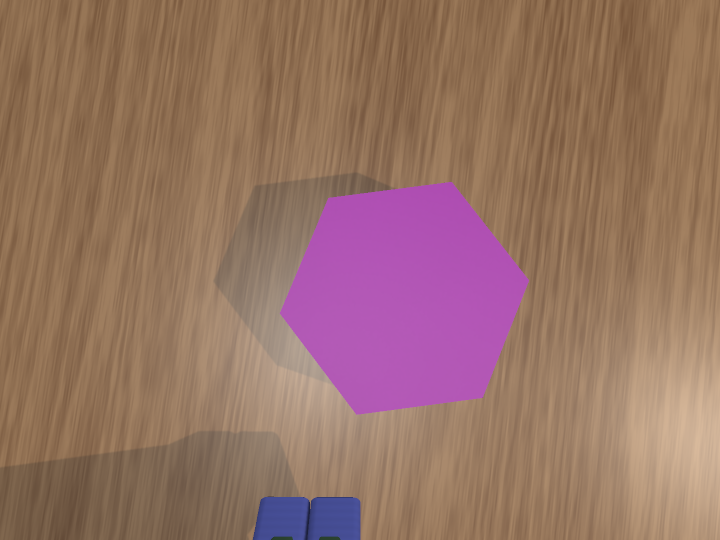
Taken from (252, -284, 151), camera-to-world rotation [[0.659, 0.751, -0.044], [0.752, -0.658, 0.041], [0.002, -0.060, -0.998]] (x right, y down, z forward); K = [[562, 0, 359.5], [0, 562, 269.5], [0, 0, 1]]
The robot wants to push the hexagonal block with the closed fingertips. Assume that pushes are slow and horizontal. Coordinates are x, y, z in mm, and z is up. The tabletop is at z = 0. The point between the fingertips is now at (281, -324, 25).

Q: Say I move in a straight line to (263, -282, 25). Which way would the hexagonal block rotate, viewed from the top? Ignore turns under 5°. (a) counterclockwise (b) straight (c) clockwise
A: b

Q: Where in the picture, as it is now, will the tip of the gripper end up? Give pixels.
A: (396, 336)

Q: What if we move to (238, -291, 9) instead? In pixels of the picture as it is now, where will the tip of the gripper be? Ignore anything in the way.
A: (303, 282)
